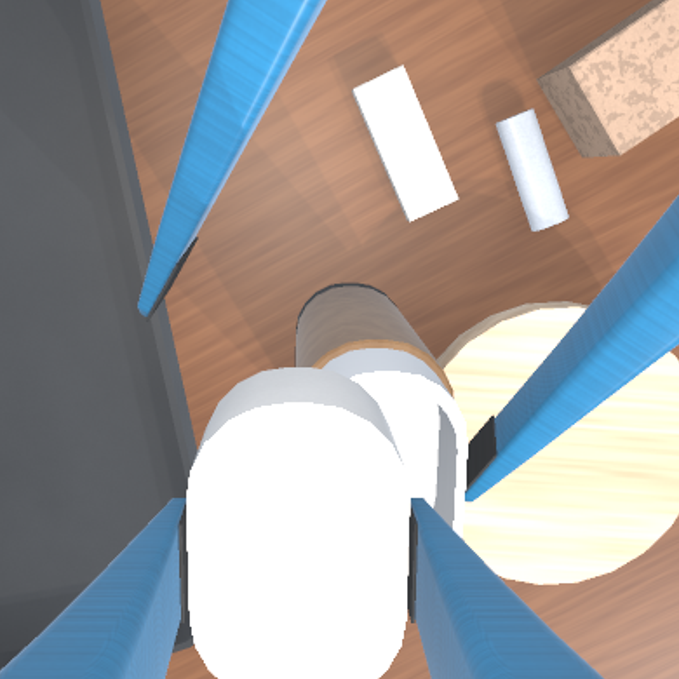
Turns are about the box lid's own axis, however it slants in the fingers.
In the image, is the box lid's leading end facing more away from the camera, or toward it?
away
